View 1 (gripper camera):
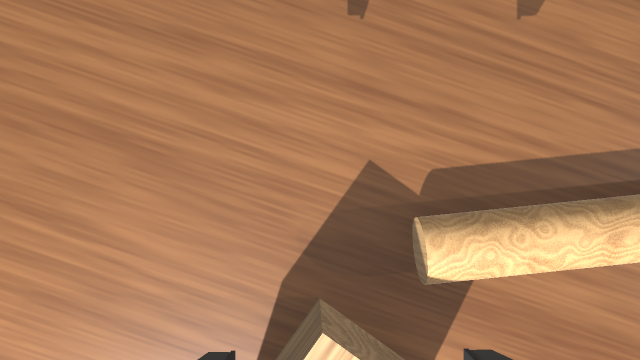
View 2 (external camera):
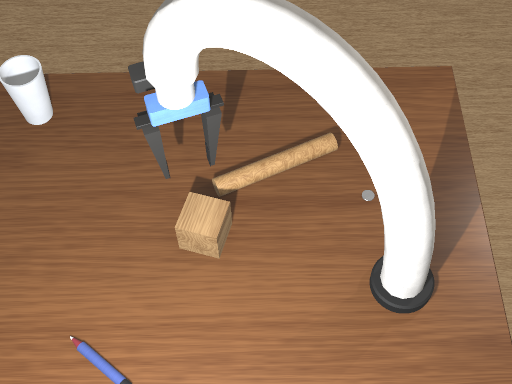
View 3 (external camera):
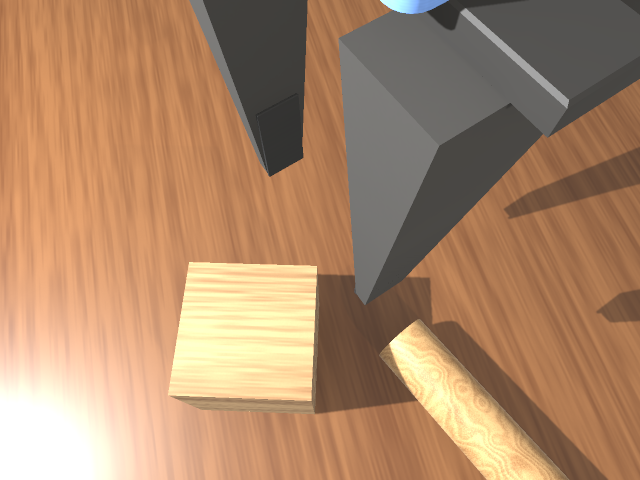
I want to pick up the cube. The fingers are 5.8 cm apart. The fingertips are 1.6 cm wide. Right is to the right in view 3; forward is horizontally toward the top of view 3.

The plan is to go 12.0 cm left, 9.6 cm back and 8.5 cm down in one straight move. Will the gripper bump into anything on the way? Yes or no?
No
